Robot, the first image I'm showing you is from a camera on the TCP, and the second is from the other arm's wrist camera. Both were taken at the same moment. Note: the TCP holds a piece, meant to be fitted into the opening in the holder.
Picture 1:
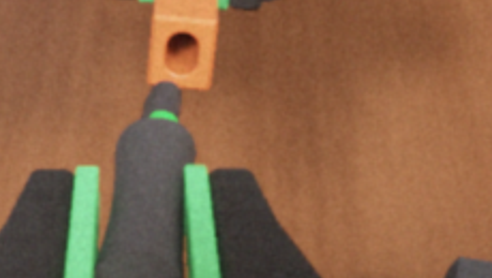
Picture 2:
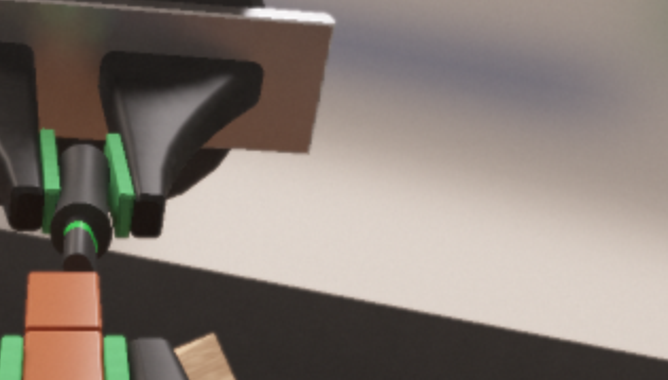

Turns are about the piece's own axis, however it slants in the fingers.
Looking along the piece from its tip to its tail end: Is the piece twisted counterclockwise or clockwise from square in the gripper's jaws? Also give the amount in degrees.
27° counterclockwise
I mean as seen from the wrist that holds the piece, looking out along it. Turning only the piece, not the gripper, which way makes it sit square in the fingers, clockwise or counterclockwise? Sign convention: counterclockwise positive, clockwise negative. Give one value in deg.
27
